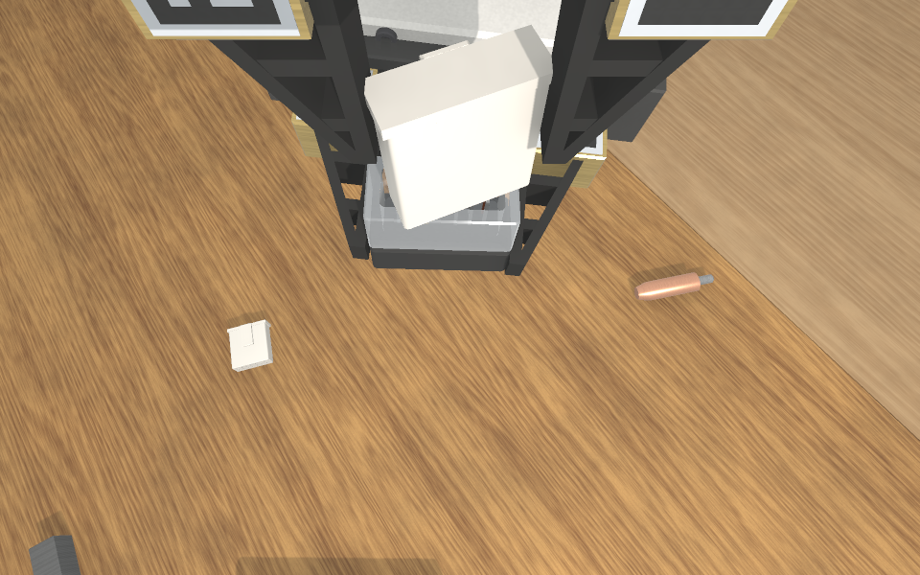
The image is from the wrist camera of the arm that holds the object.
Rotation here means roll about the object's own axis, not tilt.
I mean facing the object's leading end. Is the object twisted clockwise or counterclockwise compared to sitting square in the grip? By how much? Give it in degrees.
23.2 degrees clockwise
